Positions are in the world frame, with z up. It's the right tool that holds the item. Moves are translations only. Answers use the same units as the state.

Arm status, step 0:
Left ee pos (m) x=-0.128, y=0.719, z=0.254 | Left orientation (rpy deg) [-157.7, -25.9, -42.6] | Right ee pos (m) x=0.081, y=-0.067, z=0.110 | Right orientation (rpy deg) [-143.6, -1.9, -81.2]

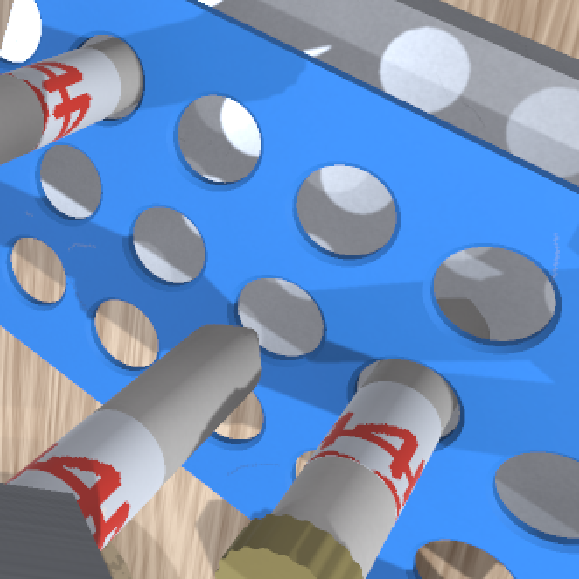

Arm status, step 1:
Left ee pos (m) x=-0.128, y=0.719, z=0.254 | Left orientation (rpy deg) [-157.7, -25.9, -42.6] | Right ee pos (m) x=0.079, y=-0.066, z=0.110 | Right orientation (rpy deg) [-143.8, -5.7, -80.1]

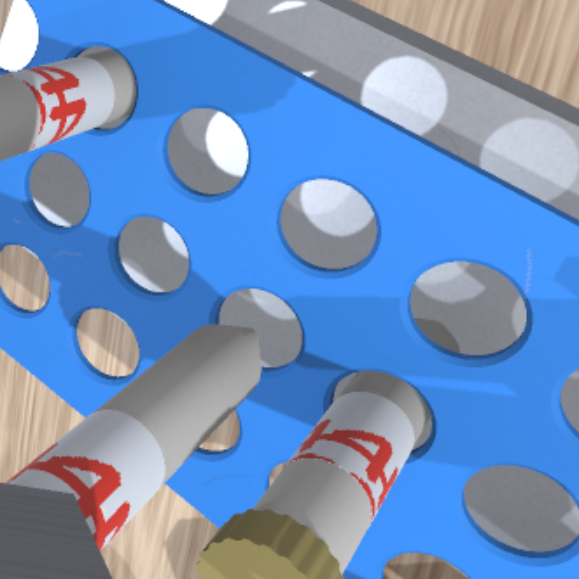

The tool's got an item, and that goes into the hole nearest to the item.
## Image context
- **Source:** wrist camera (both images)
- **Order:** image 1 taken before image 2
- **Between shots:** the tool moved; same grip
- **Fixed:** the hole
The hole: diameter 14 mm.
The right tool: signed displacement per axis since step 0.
x=-0.002, y=0.001, z=0.000
